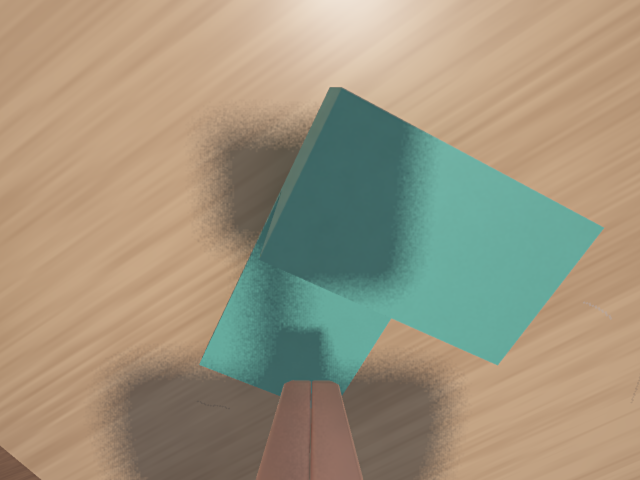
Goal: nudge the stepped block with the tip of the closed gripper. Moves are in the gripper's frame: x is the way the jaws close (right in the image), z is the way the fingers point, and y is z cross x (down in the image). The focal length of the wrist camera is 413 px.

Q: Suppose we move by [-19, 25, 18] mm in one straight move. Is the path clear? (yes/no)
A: yes

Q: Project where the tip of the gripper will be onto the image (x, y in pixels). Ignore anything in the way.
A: [246, 398]

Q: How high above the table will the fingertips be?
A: 28 mm

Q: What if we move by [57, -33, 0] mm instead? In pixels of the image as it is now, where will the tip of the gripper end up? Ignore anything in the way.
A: [603, 268]

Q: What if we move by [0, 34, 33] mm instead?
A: [311, 383]

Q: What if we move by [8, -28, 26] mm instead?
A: [347, 228]

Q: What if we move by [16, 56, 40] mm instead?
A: [352, 411]
